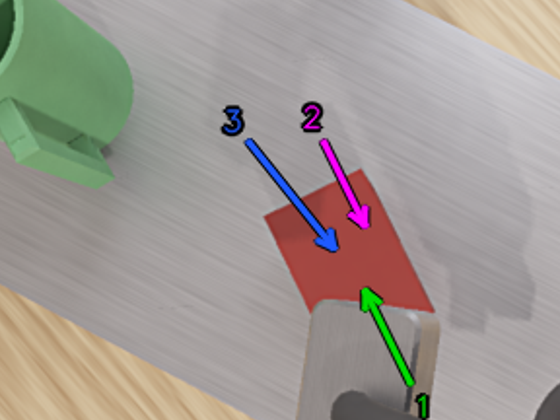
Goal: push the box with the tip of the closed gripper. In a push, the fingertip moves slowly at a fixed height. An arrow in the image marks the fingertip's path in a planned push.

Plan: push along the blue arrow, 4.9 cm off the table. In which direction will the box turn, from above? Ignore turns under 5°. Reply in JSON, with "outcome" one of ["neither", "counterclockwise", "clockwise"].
{"outcome": "neither"}
